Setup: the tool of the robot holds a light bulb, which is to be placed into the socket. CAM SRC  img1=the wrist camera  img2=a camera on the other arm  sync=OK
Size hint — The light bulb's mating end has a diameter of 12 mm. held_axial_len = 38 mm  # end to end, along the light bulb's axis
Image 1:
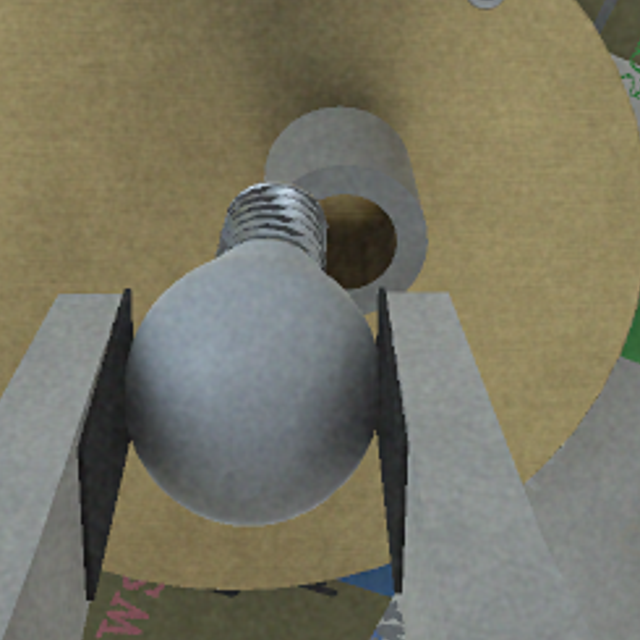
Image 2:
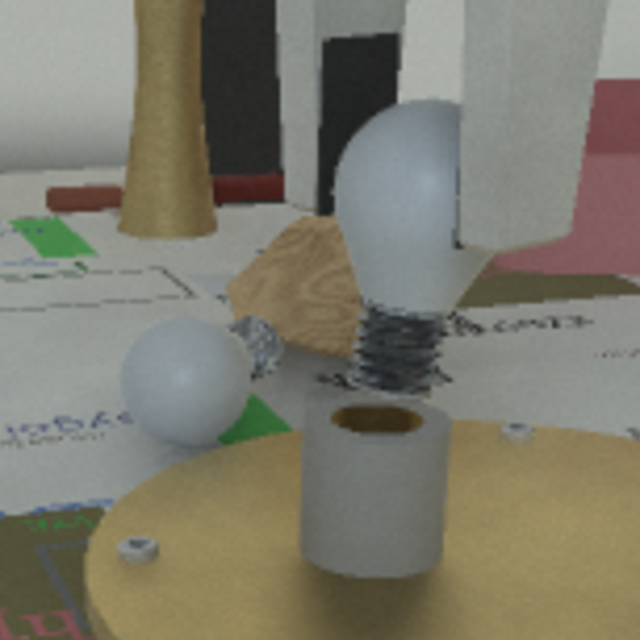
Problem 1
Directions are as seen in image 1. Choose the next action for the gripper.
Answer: Swing the light bulb's rear end 4° right and 7° closer to the camera, pivoting on its leading end. Move the light bulb 8.1 mm right and 7.2 mm farther from the camera. Then push it straight in.
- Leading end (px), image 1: x=275, y=222
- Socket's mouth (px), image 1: x=344, y=243
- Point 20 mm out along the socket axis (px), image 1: x=352, y=332
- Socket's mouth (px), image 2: x=377, y=419
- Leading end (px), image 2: x=389, y=387
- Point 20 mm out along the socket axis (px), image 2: x=384, y=282
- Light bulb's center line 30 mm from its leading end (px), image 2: x=432, y=164
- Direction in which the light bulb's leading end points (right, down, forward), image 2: [-0.13, 0.94, 0.32]
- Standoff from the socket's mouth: 8.3 mm
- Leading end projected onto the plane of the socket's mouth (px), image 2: x=386, y=445
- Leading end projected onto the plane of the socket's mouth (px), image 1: x=277, y=191
